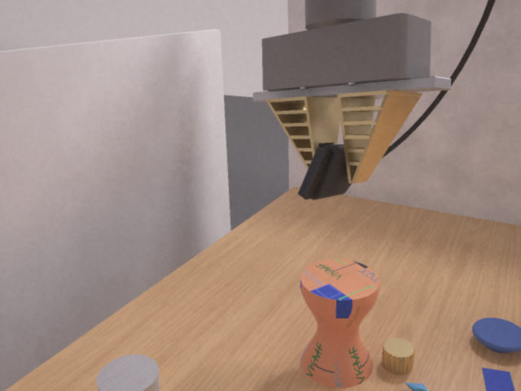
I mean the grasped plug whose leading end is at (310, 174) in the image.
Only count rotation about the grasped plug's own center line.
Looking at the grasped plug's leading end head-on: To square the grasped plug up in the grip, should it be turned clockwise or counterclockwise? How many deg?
28° counterclockwise
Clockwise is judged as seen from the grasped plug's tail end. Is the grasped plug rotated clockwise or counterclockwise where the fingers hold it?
counterclockwise
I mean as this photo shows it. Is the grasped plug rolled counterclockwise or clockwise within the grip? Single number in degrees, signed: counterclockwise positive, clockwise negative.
-28
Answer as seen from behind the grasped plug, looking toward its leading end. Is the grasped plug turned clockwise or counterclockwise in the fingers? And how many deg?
28° counterclockwise
